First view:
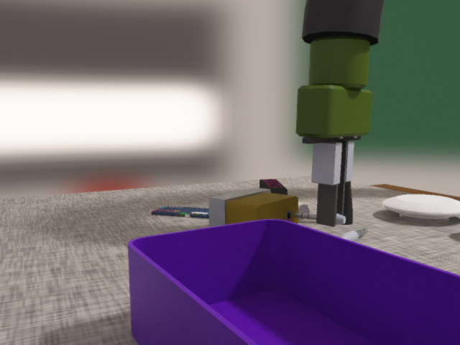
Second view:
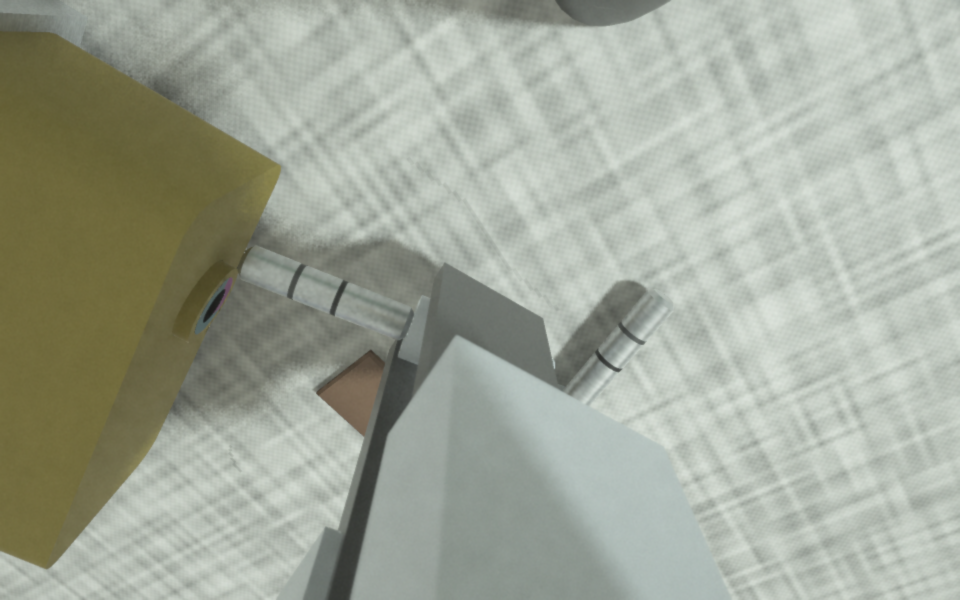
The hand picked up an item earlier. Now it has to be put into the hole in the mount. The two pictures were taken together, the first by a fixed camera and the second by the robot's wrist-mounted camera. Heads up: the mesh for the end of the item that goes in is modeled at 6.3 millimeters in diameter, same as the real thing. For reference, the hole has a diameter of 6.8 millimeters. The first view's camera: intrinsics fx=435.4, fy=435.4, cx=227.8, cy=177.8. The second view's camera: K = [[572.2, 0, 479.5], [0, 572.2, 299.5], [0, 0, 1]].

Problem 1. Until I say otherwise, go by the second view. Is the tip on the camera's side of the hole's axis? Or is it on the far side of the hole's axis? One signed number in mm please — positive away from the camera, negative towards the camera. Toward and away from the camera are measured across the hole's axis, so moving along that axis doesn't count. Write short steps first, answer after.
The second view: tip at (243, 260), hole at (214, 305)
The first view: tip at (294, 214), hole at (288, 215)
Let g be the gap along the axis, d the offset away from the second view's camera, and s the offset downward in the second view
s ≈ -9.1 mm
In the second view it looks 0.2 mm out along the axis: 0.98 g + 0.18 d + 0.01 s = 0.2
In the first view it looks -2.0 mm across the axis (down is positive): 0.95 d - 0.3 s = -2.0
Solving: g = 1.2 mm, d = -5.0 mm
Final answer: -5.0

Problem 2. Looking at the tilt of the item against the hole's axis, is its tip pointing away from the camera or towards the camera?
Away

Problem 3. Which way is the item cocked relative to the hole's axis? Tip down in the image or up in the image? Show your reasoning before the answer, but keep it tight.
Tip at (243, 260)
30 mm back along its center line: (409, 325)
If it were straight, that would be at (399, 344)
The difference has a component of 20.9 px up in the image
At about 5.66 px/mm, that's 20.9 / 5.66 = 3.7 mm
Its back end leans asin(3.7 / 30) = 7° that way, so its tip points down in the image
Final answer: Down
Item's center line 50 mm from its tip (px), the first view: (338, 219)
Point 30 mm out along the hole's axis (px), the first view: (312, 219)
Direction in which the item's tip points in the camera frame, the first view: [-0.85, -0.05, 0.52]
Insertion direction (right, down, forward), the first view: [-0.77, -0.08, 0.64]
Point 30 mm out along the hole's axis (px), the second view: (366, 385)
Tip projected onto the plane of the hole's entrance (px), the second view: (237, 257)
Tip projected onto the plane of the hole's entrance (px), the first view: (293, 214)
